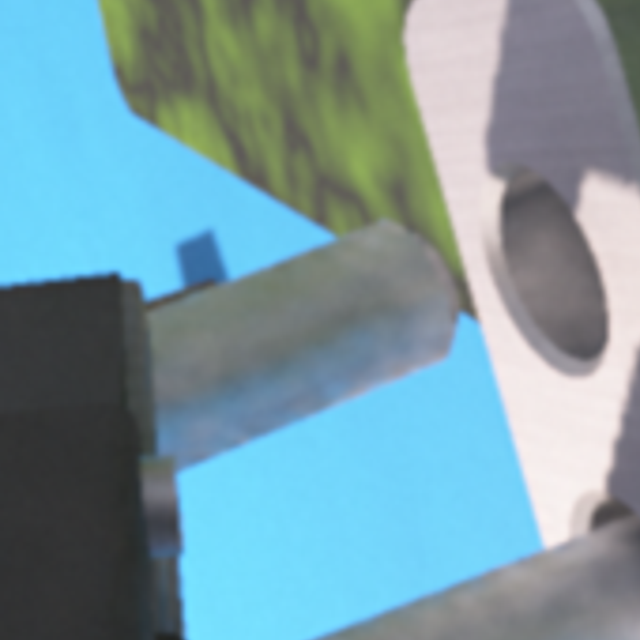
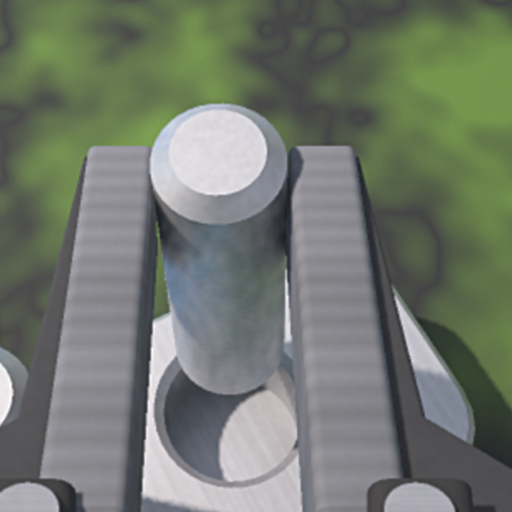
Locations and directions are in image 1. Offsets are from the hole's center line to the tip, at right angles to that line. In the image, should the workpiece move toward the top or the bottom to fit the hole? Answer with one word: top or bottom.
bottom

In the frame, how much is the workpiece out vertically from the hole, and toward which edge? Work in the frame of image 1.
2 mm, toward the top edge

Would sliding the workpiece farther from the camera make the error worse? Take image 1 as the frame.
Yes

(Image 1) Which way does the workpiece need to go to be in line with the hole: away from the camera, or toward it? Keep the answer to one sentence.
It needs to go toward the camera.

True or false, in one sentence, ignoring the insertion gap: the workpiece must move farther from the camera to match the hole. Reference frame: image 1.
False, it must not move farther from the camera.

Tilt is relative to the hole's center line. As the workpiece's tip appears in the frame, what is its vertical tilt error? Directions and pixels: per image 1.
Tip tilted up

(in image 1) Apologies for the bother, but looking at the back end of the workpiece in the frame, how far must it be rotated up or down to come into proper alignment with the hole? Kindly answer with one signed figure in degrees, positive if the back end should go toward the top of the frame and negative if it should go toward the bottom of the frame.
+3°

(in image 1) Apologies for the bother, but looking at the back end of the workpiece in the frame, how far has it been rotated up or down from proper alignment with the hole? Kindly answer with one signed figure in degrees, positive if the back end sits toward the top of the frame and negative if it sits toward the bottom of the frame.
-3°
